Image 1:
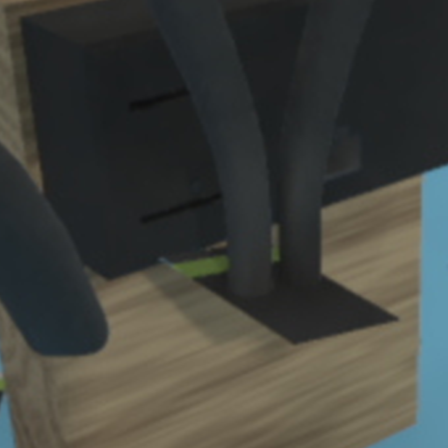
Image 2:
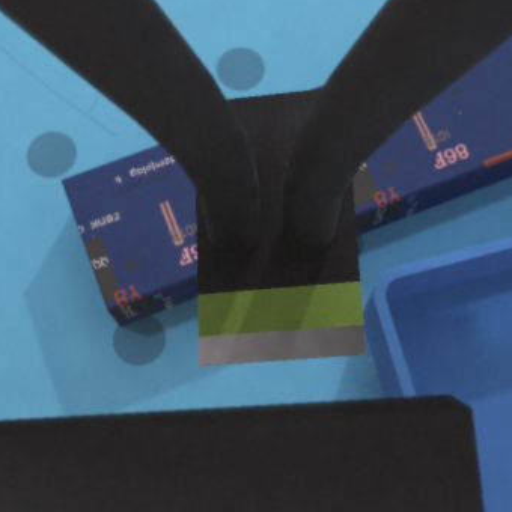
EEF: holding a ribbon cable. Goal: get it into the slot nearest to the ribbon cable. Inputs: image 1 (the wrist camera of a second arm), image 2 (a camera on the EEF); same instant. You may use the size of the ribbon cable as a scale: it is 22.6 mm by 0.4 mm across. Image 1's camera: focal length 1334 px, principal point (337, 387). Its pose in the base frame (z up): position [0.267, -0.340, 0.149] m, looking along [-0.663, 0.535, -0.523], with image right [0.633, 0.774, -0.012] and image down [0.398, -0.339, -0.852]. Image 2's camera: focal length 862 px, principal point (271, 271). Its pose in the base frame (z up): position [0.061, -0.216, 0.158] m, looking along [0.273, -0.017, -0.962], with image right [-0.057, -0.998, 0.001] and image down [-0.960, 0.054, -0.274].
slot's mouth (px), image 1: (195, 204)
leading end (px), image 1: (212, 248)
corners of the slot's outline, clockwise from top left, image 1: (141, 218), (245, 185), (246, 191), (142, 225)
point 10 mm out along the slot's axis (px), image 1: (226, 221)
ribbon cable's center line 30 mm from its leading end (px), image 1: (313, 309)
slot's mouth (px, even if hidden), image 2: (259, 437)
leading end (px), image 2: (281, 360)
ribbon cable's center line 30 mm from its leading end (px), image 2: (271, 154)
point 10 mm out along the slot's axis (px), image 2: (255, 358)
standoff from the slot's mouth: 10 mm
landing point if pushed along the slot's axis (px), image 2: (286, 438)
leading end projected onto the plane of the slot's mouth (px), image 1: (181, 230)
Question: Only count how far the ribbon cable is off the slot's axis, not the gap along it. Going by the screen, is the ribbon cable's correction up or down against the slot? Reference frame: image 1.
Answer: The correction is up on the screen.
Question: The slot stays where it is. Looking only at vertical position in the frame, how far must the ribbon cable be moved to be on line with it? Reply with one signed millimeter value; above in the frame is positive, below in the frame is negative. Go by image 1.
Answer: +6 mm
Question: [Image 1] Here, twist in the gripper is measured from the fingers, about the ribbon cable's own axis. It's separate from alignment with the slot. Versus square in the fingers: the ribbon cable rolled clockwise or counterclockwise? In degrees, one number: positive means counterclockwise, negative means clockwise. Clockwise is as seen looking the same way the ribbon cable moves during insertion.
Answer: -8
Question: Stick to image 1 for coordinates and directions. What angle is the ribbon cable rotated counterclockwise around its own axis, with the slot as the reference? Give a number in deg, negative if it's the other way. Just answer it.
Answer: -8
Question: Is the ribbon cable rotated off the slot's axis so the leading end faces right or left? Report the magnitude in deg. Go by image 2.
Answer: left, 1°
